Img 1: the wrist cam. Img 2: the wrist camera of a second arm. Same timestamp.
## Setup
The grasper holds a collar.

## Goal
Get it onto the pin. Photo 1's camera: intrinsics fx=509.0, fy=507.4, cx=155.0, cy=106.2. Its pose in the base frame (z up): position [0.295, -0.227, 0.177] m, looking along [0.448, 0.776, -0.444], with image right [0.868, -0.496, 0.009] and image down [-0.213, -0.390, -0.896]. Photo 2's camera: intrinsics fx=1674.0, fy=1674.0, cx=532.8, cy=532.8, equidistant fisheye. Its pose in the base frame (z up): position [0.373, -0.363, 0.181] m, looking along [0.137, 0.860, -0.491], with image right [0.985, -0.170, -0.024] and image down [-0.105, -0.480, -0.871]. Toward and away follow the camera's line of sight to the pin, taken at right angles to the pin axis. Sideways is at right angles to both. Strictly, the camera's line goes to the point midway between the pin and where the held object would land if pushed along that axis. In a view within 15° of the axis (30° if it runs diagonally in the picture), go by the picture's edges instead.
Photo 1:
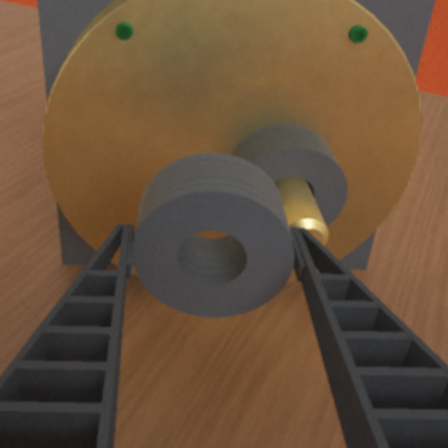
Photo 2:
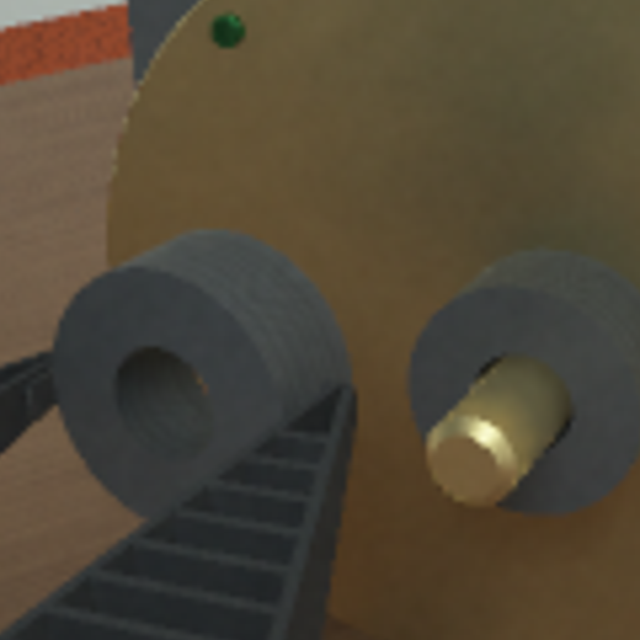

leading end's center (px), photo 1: [210, 214]
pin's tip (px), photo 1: [306, 241]
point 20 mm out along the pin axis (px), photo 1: [324, 290]
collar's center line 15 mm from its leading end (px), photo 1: [211, 250]
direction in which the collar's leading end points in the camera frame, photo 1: [0.08, -0.42, 0.90]
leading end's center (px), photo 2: [236, 359]
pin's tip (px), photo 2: [465, 467]
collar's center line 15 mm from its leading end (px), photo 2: [176, 396]
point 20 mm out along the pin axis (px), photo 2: [409, 530]
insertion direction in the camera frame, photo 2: [0.35, -0.47, 0.81]
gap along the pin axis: 0.96 cm
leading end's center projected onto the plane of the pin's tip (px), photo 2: [267, 334]
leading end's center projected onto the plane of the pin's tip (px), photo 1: [208, 194]

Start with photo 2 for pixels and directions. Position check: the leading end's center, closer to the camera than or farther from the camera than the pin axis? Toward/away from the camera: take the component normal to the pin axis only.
farther

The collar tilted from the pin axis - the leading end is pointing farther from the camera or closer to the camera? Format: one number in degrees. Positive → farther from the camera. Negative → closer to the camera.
-2

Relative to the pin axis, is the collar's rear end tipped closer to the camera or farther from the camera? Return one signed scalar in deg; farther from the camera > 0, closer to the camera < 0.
2

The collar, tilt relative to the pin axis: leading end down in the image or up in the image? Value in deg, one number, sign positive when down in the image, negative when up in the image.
4

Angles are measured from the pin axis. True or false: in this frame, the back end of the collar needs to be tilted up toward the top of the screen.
False

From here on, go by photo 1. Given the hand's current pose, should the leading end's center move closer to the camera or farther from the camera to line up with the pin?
farther

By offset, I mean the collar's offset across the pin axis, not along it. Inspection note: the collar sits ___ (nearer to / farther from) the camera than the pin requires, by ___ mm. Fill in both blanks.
Nearer to, 26.2 mm
